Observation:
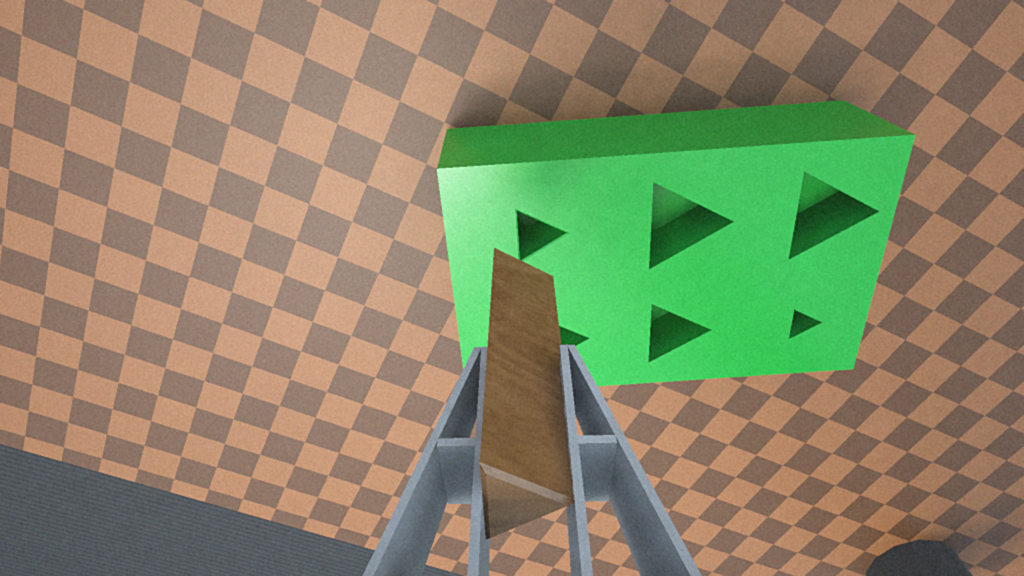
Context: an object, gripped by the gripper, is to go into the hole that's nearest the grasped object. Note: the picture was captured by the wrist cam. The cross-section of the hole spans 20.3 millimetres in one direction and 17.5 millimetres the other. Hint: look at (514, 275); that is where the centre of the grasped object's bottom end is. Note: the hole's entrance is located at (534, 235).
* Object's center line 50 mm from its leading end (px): (514, 383)
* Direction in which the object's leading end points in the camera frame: [0.00, -0.49, 0.87]
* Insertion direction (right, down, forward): [-0.02, -0.50, 0.87]
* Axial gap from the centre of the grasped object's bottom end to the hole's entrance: 44 mm
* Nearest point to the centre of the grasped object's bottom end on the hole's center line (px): (542, 298)
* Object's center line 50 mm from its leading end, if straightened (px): (520, 384)
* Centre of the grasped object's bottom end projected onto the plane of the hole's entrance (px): (511, 215)
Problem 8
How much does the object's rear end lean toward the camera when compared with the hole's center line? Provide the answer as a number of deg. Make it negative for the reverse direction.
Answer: 1
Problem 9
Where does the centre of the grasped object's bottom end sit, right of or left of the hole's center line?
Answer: Left
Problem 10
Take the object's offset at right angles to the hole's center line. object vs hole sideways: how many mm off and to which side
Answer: 8 mm, left
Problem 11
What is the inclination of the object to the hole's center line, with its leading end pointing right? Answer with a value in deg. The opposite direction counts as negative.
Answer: 1
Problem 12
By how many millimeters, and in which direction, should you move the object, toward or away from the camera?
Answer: 9 mm away from the camera
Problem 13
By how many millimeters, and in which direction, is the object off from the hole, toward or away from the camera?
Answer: 9 mm toward the camera
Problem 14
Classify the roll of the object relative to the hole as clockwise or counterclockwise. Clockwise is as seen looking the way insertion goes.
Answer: Clockwise
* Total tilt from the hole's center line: 2°
